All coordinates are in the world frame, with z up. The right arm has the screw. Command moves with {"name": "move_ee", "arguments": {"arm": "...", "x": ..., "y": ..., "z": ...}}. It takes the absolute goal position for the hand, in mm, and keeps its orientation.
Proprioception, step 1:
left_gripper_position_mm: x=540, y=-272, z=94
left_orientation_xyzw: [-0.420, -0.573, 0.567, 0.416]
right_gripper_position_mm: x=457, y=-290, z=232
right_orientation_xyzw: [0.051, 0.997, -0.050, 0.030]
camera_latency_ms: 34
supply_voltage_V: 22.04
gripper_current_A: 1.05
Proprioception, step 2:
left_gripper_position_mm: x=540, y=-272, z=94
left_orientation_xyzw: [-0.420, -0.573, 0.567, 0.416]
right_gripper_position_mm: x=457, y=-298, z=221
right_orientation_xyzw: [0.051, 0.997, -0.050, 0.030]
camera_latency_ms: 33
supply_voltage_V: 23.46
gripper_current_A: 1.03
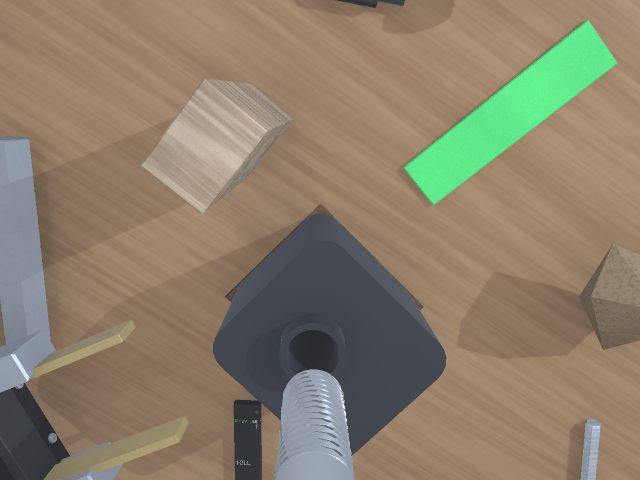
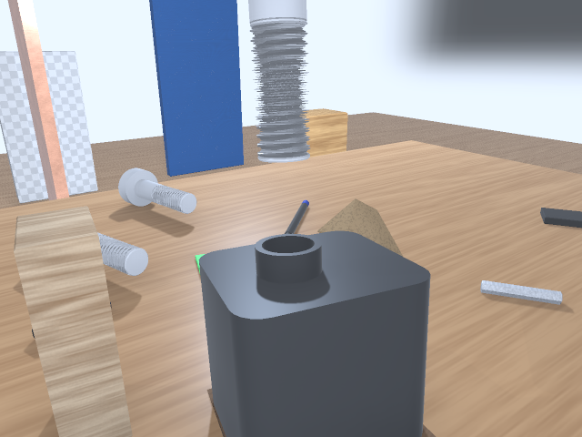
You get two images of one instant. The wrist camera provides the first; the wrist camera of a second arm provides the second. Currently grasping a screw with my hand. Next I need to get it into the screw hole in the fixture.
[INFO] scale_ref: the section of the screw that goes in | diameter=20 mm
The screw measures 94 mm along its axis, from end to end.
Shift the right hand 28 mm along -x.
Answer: {"name": "move_ee", "arguments": {"arm": "right", "x": 429, "y": -298, "z": 221}}
